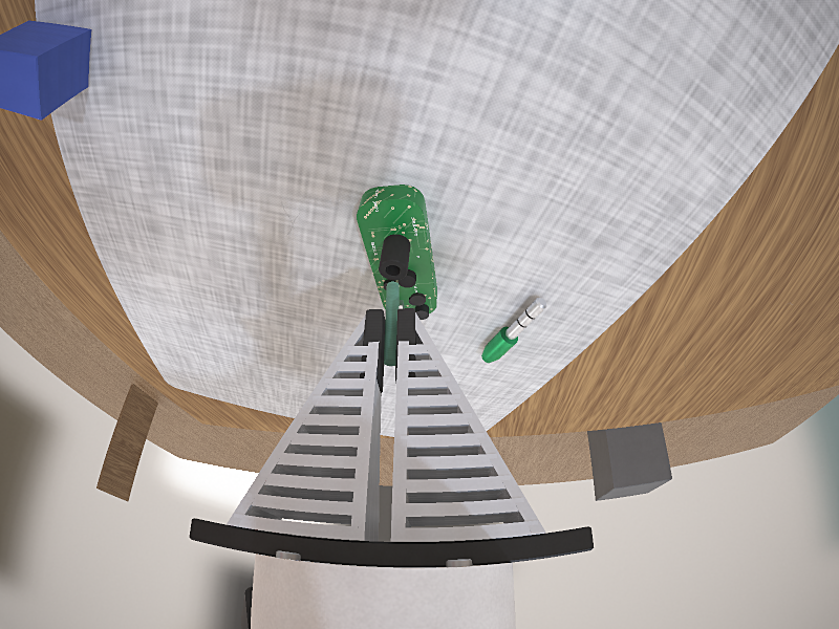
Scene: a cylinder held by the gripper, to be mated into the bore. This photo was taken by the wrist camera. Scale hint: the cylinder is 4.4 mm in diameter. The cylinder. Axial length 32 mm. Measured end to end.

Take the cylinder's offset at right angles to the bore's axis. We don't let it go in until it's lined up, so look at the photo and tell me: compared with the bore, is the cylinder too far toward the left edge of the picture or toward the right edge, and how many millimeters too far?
Toward the right edge, 0.7 mm

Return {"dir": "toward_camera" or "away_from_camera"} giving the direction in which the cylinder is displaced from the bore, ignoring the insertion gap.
{"dir": "away_from_camera"}

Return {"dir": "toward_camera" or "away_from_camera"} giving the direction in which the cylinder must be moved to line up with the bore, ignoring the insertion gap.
{"dir": "toward_camera"}

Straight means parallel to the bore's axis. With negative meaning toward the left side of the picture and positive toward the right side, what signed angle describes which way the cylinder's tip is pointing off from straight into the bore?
-4.3°
